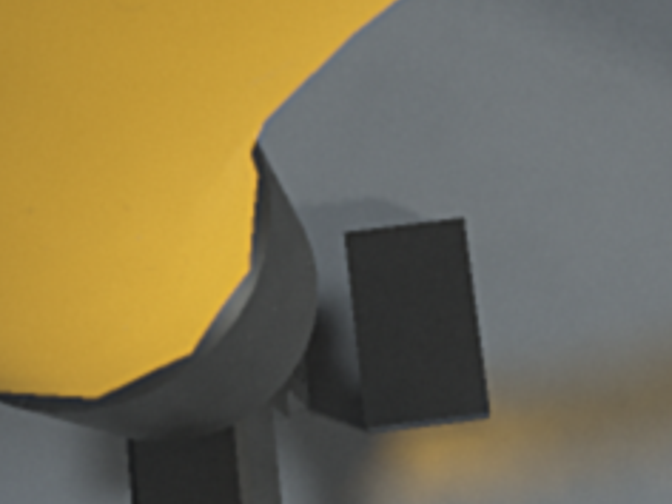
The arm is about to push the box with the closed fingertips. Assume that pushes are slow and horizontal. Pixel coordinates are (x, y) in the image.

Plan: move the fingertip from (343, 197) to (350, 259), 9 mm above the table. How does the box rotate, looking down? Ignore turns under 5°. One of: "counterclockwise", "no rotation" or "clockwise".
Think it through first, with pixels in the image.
In the image, it goes mostly down.
The center of mass is at (417, 326).
The push's line passes left of the center of mass.
Pushing down, left of the center of mass, turns it counterclockwise.
Answer: counterclockwise
